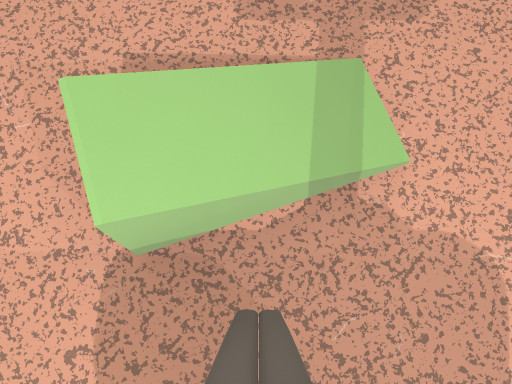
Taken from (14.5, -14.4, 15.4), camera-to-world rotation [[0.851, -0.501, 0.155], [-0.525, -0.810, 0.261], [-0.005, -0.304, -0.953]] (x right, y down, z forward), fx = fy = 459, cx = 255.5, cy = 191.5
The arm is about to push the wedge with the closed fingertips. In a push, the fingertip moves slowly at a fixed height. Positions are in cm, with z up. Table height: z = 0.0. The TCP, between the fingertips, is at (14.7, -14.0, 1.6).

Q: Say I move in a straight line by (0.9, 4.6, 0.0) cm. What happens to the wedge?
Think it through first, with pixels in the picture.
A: The push goes from (258, 321) to (206, 179).
In the picture, it goes mostly up.
The center of mass is at (213, 149).
The push's line passes left of the center of mass.
Pushing up, left of the center of mass, turns it clockwise.
Answer: It slides, and turns clockwise by about 10° (seen from above).
